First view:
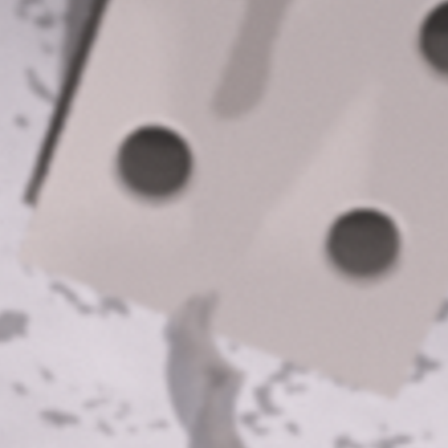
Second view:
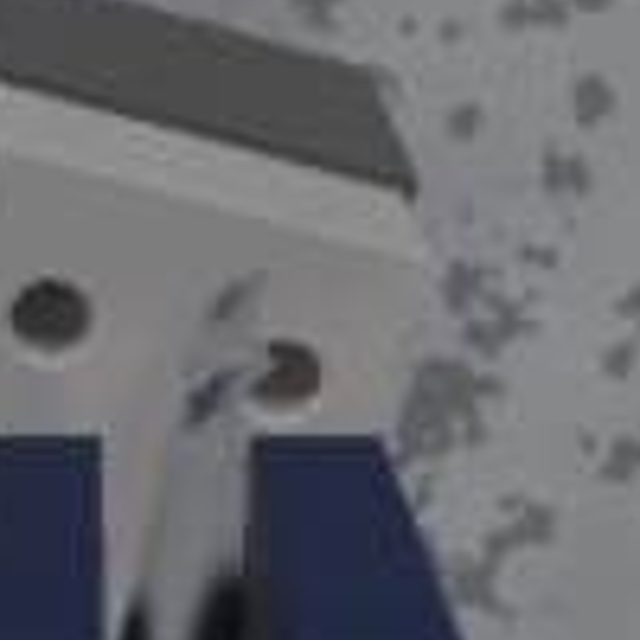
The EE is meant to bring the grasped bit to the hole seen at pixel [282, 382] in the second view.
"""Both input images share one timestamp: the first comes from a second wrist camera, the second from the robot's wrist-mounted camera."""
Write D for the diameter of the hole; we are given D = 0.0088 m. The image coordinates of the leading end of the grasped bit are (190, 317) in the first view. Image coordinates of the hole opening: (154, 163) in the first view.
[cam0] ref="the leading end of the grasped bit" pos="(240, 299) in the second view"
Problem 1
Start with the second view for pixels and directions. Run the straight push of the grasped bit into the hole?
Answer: No. Swing the grasped bit's rear end 7.8 deg right, pivoting on its leading end. Shift the grasped bit 2.4 mm right and 15.0 mm to the far side. Then guide it straight in.
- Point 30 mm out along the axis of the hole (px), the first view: (137, 260)
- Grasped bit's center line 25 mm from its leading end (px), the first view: (215, 417)
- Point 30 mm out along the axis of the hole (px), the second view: (311, 513)
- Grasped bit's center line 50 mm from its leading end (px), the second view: (197, 539)
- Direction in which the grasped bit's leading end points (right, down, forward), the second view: [0.15, -0.50, 0.85]
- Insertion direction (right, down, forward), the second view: [0.01, -0.51, 0.86]
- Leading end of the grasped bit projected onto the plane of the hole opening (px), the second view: (233, 261)
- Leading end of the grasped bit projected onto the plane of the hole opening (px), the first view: (194, 281)
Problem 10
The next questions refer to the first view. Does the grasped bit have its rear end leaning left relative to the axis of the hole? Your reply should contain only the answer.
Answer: No
